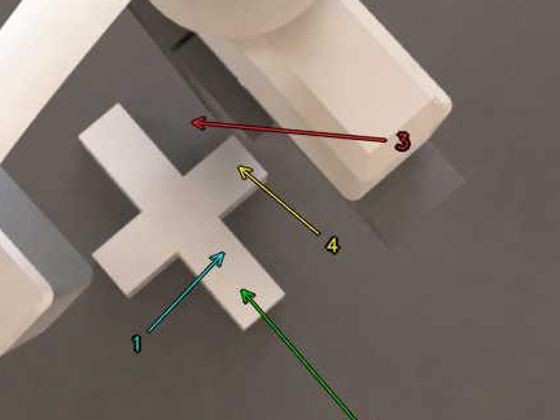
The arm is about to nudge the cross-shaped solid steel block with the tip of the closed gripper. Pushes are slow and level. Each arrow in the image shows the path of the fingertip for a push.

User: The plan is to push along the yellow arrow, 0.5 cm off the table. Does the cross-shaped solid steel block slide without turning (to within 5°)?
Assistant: No.
